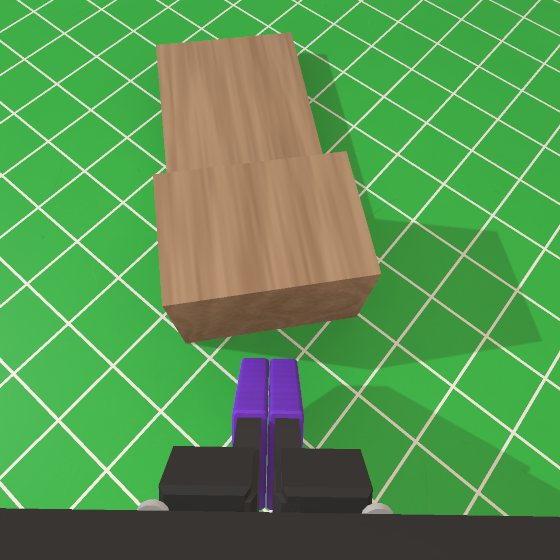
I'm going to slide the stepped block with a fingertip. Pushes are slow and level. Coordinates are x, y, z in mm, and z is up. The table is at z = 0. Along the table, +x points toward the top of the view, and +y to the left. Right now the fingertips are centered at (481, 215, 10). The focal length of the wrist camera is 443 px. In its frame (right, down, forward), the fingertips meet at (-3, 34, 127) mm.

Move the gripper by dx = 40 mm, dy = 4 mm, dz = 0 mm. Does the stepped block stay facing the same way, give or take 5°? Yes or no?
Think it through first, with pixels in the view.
The push goes from (268, 398) to (258, 270).
In the view, it goes mostly up.
The center of mass is at (252, 198).
The push's line passes through the center of mass.
Pushing up, through the center of mass, slides it with almost no turn.
Answer: Yes

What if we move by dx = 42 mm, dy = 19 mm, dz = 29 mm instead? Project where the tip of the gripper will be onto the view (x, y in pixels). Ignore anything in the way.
(198, 216)

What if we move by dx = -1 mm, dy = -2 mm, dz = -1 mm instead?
(273, 403)

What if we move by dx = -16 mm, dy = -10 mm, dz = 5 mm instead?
(306, 457)

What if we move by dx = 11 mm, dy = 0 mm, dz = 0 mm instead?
(268, 360)
